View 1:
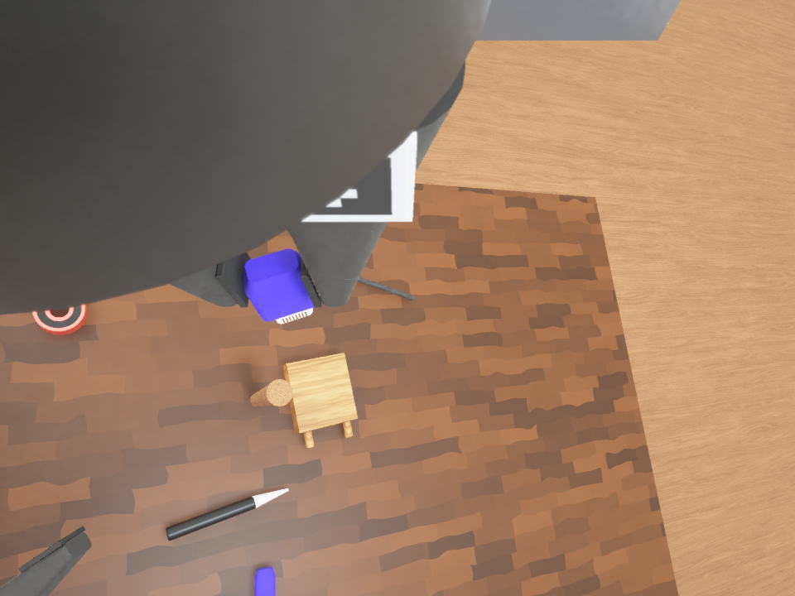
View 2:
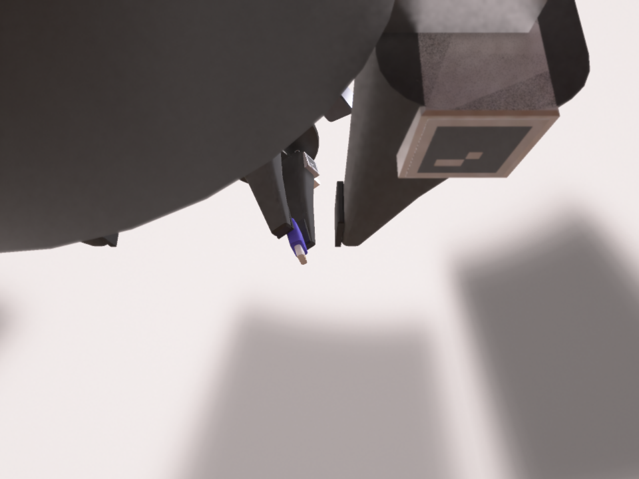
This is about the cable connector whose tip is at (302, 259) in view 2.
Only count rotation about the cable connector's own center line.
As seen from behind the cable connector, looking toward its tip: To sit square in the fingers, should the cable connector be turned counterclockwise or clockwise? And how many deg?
Clockwise, 19°
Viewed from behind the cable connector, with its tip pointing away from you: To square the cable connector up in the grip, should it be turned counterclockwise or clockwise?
Clockwise
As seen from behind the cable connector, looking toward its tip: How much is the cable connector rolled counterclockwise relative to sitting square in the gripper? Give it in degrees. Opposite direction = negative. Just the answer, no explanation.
19
